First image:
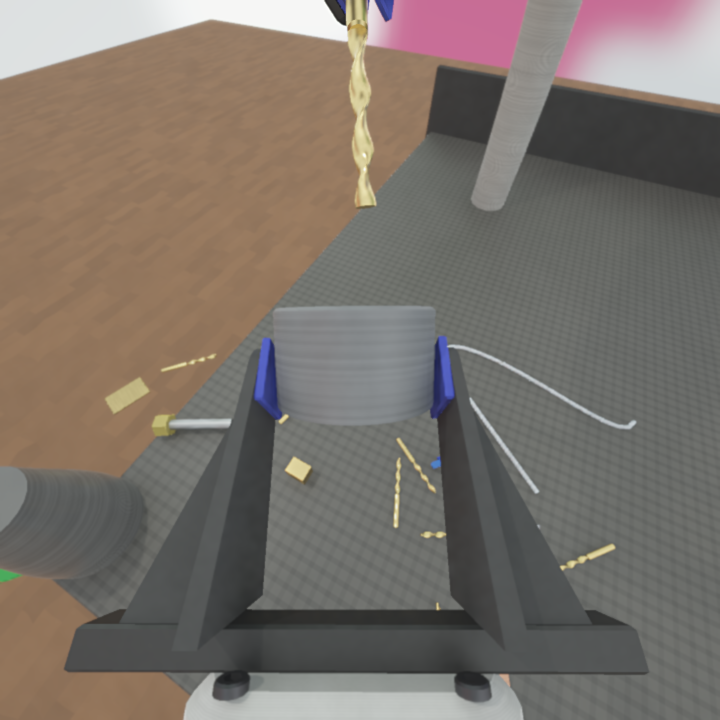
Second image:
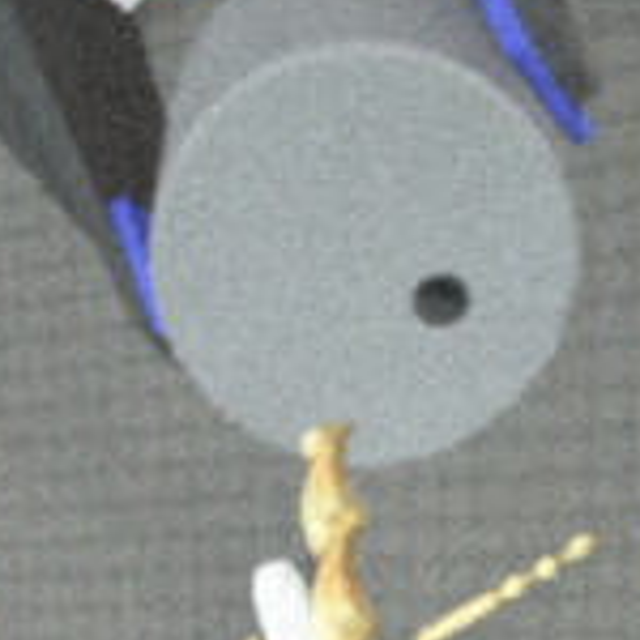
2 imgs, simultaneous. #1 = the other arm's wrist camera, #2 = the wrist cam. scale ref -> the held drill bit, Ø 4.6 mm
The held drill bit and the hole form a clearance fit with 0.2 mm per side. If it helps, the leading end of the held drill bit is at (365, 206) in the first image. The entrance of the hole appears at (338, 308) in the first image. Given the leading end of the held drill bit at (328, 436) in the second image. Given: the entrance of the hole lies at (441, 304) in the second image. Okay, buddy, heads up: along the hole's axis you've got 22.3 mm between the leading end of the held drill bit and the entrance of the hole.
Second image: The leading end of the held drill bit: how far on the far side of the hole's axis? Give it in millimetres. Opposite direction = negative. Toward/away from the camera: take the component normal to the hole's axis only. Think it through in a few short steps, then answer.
The second image: leading end at (328, 436), hole at (441, 304)
The first image: leading end at (365, 206), hole at (338, 308)
Let g be the gap along the axis, d the offset away from the second image's camera, and s the offset to the right in the second image
s ≈ -9.9 mm
In the second image it looks 8.2 mm out along the axis: 0.48 g + 0.88 d + 0.07 s = 8.2
In the first image it looks 22.5 mm out along the axis: 1.0 g - 0.02 d - 0.01 s = 22.5
Solving: g = 22.4 mm, d = -2.1 mm
So: -2.1
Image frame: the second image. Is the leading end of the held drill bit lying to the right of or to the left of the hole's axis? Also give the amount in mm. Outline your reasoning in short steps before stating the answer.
Leading end at (328, 436), hole at (441, 304)
Gap along the axis ≈ 22.3 mm
Pushed straight in, it lands at (328, 289)
Its miss has a component of 112.0 px left
Scale that way ≈ 11.27 px/mm
Offset = 112.0 / 11.27 = 9.9 mm
So: 9.9 mm left
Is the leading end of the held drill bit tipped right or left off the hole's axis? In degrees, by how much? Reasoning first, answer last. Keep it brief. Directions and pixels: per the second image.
Leading end at (328, 436)
20 mm back along its center line: (345, 604)
If it were straight, that would be at (329, 604)
The difference has a component of 15.3 px right
At about 14.52 px/mm, that's 15.3 / 14.52 = 1.1 mm
Its rear end leans asin(1.1 / 20) = 3° that way, so its leading end points left
So: 3° left
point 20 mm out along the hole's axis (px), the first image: (336, 227)
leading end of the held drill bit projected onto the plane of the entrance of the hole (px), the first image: (366, 308)
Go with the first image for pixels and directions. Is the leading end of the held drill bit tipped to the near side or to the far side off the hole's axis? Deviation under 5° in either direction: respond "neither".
neither
